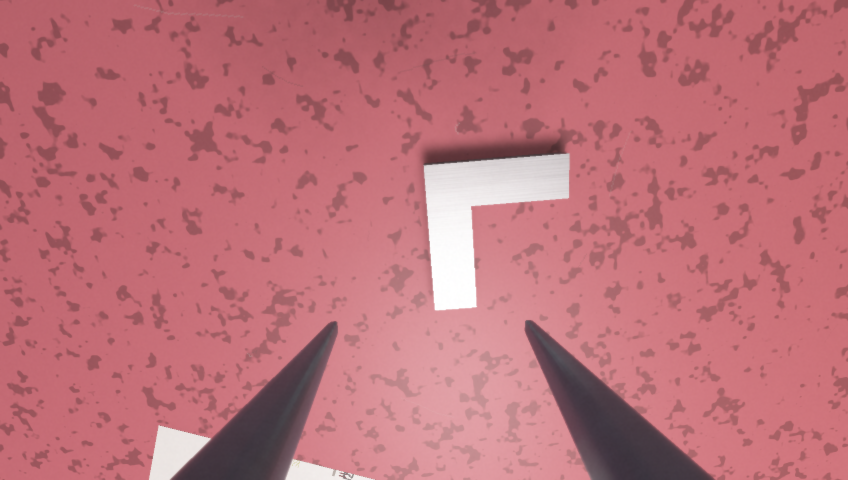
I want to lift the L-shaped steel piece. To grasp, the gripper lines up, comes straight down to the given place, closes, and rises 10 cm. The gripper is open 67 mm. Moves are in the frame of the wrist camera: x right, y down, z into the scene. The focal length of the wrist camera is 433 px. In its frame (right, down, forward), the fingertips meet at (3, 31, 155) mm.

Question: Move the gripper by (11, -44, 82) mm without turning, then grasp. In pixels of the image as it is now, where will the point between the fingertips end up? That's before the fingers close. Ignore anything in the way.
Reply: (449, 216)

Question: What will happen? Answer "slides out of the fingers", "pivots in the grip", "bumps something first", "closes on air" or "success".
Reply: success
